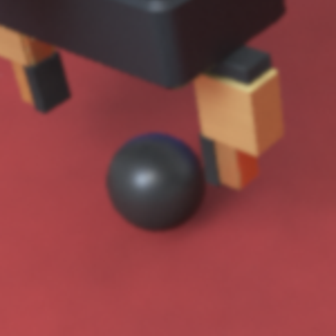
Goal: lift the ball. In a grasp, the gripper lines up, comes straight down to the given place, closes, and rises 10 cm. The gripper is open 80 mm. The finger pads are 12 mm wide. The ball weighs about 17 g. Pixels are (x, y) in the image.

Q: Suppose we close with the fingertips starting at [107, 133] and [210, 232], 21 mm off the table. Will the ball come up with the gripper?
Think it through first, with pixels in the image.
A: Way in: clear.
The fingers overlap it by 17 mm from their tips.
Width at the pads: 36 mm
Once gripped, the pads press on it about 10° from head-on.
Weight: about 17 g
Center of mass: [156, 182], 1 mm horizontally from the middle of where it's gripped
The pads can hold that.
Answer: Yes
